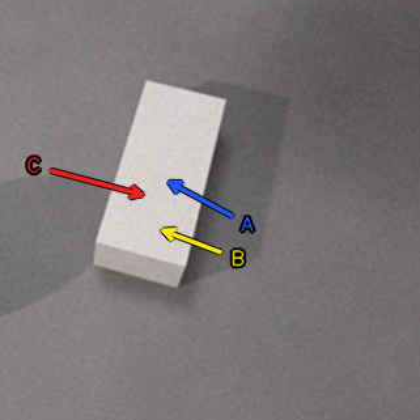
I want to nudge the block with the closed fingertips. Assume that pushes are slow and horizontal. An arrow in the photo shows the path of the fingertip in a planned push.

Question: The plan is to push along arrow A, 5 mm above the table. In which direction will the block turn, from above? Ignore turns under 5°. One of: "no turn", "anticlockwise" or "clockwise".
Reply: anticlockwise
